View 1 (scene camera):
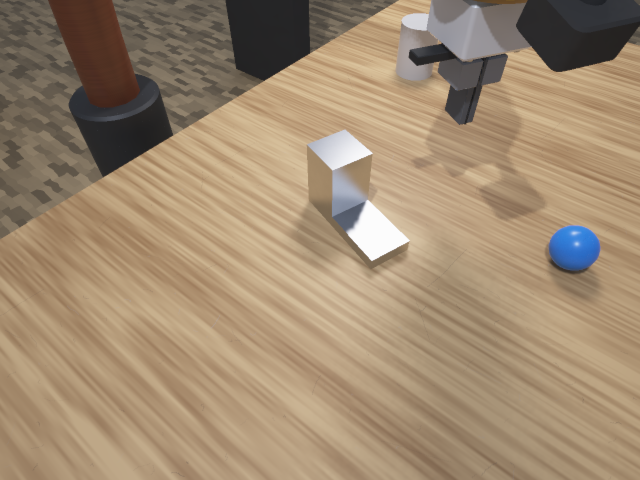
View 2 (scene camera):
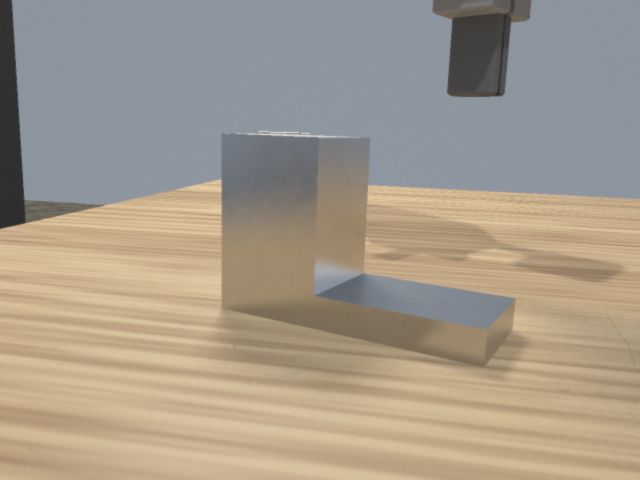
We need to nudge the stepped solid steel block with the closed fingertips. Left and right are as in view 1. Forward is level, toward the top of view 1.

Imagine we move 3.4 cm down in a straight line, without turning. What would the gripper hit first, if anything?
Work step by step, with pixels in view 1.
Path of the gripper's tip: (457, 116) to (448, 153)
Height above the table: 7.6 cm to 4.2 cm
Nothing is in the way.
Answer: Nothing
